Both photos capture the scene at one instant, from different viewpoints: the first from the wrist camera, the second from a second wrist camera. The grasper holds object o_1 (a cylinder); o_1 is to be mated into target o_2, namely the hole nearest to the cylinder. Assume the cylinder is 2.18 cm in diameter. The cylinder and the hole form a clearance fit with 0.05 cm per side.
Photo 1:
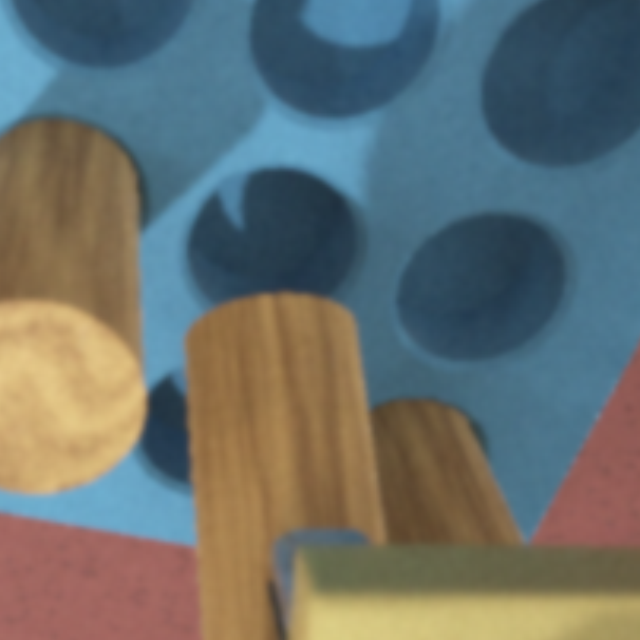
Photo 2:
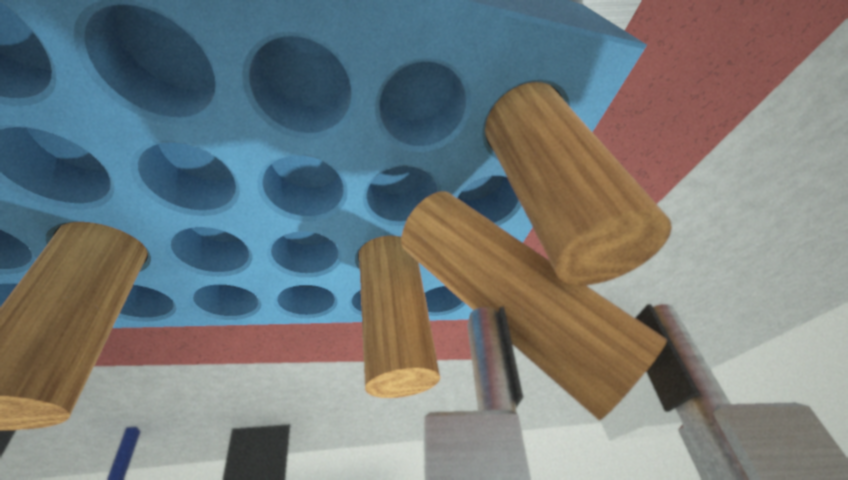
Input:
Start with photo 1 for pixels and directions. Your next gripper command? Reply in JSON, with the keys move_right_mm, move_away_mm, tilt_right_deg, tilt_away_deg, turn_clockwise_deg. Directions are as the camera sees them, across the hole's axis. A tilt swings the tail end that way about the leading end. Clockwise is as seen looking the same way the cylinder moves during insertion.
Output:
{"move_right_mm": 3.2, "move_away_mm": -6.0, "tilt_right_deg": 7, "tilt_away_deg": -32, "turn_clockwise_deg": 0}

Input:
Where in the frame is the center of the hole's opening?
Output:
(272, 251)

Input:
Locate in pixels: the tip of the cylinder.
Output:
(269, 336)

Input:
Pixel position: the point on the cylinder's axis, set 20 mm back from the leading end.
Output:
(283, 483)

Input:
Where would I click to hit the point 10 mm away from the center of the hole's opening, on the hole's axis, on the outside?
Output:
(282, 285)

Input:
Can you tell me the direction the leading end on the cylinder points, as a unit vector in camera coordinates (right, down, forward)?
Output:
[-0.02, -0.90, 0.43]

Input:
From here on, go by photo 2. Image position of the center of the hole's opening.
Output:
(402, 198)

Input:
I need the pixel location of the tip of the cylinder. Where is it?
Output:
(429, 223)

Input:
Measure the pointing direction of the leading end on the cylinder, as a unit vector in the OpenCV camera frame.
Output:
[-0.66, -0.54, 0.51]

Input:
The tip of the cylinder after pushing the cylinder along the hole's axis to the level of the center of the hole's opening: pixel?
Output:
(423, 199)

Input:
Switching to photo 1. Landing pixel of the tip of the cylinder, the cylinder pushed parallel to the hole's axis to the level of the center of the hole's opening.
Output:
(259, 296)

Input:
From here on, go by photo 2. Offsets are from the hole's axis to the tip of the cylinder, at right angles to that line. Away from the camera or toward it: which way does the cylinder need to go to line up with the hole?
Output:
toward
